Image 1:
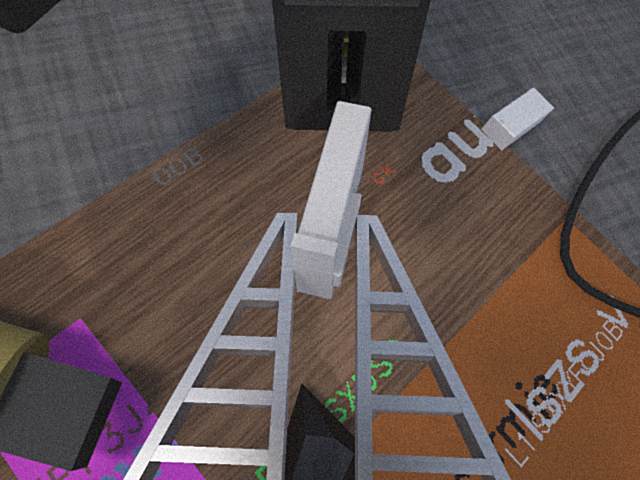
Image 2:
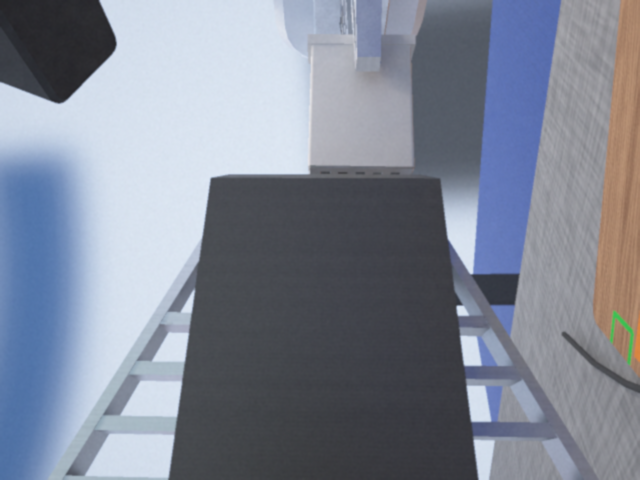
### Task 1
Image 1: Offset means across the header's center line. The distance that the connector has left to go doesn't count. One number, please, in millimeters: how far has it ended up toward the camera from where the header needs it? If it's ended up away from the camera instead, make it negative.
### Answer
-7 mm

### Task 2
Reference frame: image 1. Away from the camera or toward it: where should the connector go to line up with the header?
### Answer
Toward it

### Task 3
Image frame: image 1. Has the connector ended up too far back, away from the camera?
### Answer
Yes

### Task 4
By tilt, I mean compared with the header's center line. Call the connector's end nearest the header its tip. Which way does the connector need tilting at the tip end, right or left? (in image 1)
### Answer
Left

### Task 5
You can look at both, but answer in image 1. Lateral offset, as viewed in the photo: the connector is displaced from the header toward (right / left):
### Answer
Right

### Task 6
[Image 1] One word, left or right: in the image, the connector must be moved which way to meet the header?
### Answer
left

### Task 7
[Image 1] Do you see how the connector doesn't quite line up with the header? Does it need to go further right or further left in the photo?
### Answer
It needs to go further left.
